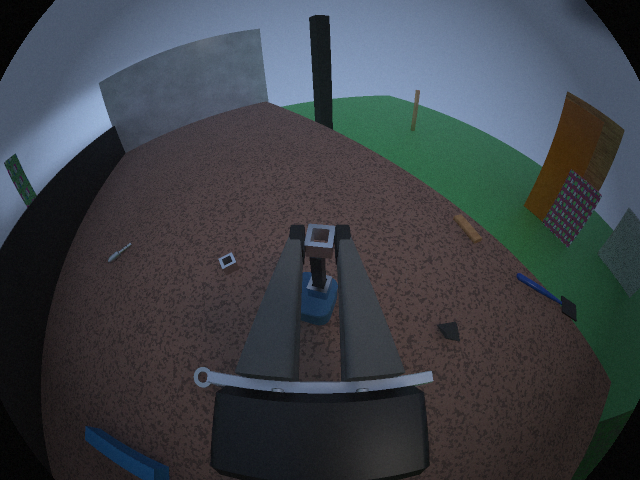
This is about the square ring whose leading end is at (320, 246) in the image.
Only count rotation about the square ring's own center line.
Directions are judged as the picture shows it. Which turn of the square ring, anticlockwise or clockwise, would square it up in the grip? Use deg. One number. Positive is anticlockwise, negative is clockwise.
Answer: 8
